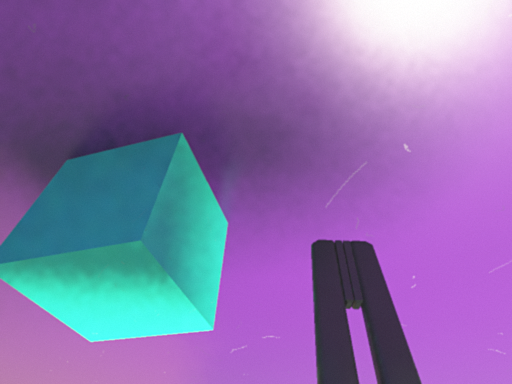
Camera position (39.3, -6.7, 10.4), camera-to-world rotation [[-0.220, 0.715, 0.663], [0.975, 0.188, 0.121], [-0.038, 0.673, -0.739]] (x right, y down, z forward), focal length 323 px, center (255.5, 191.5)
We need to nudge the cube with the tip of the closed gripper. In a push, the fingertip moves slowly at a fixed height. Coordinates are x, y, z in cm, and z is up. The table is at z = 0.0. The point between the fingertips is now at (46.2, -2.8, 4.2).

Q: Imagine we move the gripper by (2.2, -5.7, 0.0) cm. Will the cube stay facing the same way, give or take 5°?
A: No

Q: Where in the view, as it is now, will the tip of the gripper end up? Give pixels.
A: (149, 255)

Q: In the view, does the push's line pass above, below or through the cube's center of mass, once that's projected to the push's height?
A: Above it

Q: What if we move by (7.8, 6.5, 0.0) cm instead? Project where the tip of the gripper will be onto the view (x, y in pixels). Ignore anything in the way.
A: (404, 364)

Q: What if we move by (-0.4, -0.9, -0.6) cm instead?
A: (315, 214)

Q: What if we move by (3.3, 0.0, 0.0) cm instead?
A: (305, 298)

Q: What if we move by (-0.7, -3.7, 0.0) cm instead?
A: (224, 206)
